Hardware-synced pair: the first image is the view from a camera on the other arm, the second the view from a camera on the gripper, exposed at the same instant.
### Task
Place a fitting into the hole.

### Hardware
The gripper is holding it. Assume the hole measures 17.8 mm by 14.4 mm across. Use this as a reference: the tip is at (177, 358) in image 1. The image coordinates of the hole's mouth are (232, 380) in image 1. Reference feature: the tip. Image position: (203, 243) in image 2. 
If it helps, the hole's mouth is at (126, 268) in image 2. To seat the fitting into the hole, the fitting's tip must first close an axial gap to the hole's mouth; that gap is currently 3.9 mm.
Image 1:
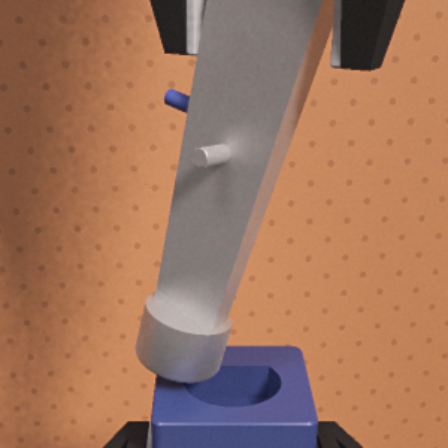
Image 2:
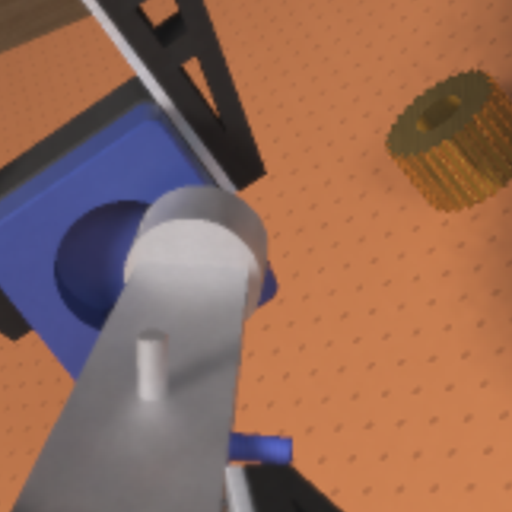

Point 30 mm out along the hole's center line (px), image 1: (234, 223)
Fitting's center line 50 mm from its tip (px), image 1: (249, 85)
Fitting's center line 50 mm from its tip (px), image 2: (135, 475)
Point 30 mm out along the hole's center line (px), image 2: (141, 371)
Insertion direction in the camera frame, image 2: [-0.01, -0.36, 0.93]
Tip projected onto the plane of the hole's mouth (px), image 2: (200, 232)
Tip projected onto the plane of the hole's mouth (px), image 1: (177, 377)
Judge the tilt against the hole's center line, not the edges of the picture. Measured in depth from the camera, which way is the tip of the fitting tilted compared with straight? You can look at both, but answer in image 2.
Toward the camera
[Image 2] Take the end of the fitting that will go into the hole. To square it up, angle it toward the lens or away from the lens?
Away from the lens
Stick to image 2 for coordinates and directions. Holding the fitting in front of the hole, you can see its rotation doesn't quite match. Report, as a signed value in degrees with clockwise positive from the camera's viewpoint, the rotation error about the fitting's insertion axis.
+34 degrees
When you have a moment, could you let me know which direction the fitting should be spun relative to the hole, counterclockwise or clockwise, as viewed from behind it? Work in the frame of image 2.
Counterclockwise
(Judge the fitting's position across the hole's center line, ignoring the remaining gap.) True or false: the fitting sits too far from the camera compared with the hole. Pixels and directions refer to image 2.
False
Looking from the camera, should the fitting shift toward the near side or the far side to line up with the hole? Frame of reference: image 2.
Far side
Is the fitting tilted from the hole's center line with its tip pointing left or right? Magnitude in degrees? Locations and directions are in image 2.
Right, 14°
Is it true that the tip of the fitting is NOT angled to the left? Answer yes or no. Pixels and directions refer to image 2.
yes
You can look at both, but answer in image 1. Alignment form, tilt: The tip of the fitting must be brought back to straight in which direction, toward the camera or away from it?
The tip must be brought back 3° toward the camera.
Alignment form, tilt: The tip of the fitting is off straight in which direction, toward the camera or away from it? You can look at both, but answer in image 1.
The tip is off straight by 3° away from the camera.
